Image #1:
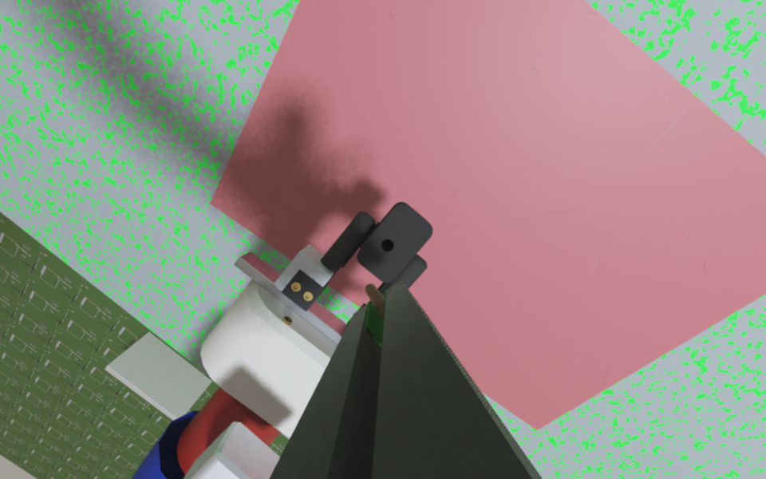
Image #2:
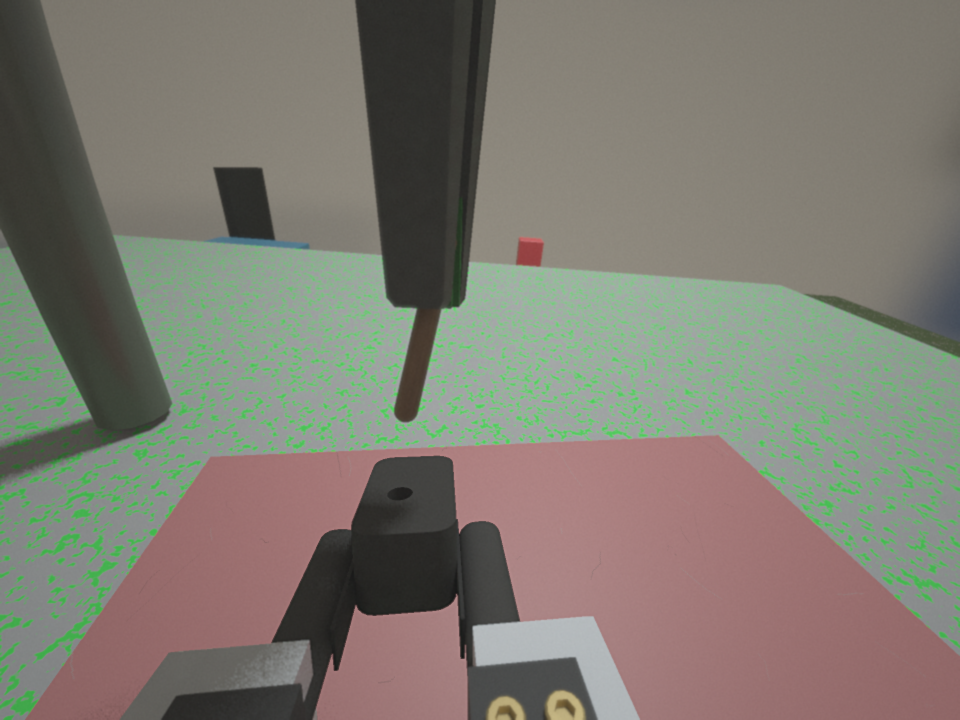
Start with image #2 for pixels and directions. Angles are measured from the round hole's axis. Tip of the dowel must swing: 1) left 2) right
2
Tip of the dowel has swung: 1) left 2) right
1
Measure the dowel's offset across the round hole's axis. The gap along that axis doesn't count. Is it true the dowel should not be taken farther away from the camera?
No
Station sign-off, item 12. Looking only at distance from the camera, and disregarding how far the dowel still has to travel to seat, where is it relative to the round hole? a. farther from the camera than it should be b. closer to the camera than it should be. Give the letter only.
b
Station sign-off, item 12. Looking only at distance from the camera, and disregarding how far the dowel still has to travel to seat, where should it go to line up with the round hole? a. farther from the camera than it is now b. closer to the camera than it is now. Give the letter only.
a
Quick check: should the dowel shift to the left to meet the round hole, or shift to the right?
It should shift to the left.
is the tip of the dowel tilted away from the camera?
no
